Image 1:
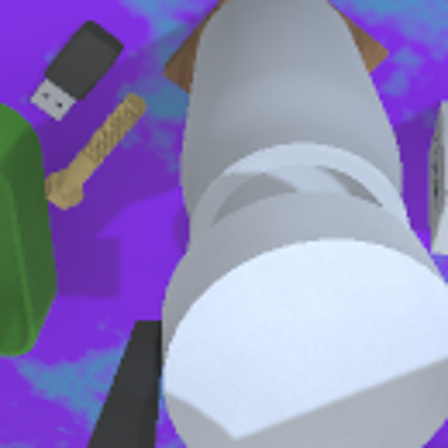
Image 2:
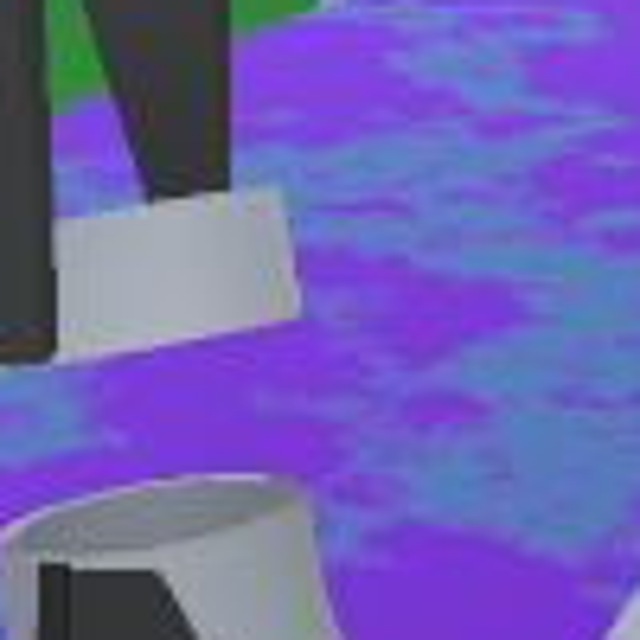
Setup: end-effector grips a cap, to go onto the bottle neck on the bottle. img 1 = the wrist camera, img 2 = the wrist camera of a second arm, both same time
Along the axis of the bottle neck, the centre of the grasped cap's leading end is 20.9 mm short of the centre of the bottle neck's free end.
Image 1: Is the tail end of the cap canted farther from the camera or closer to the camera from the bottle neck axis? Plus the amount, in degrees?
2.7° closer
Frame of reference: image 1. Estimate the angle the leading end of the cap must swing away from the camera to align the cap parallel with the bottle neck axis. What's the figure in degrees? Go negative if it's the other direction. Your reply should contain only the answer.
-2.7
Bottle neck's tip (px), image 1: [300, 247]
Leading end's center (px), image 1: [302, 319]
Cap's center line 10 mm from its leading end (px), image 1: [313, 355]
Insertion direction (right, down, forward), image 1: [0.00, -0.57, 0.82]
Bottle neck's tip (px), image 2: [148, 512]
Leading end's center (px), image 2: [123, 348]
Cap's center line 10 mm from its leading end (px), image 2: [107, 268]
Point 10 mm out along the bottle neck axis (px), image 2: [134, 434]
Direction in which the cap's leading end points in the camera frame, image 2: [0.19, 0.98, 0.11]
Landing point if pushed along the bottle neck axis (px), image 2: [151, 513]
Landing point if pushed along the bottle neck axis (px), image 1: [295, 251]
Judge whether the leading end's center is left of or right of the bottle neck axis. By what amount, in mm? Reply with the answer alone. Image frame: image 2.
0.4 mm right
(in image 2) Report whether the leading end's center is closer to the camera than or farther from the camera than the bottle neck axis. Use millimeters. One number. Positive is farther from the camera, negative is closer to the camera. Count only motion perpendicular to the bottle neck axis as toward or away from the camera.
-1.1
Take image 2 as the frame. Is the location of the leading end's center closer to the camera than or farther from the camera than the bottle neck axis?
Closer
